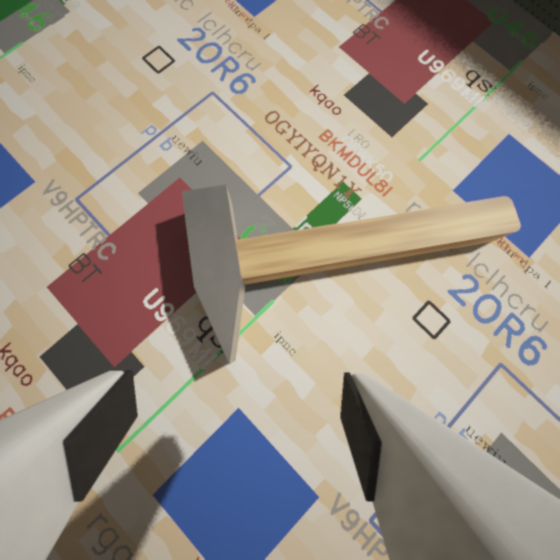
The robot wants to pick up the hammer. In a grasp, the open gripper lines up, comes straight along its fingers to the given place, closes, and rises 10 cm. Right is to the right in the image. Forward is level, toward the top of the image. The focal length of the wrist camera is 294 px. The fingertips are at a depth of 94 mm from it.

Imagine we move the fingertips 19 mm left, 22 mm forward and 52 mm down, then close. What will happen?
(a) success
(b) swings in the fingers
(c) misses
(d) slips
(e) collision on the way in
c

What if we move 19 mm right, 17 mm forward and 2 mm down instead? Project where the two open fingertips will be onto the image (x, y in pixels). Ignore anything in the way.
(200, 337) and (392, 340)

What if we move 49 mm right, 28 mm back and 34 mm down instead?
(285, 447) and (439, 447)
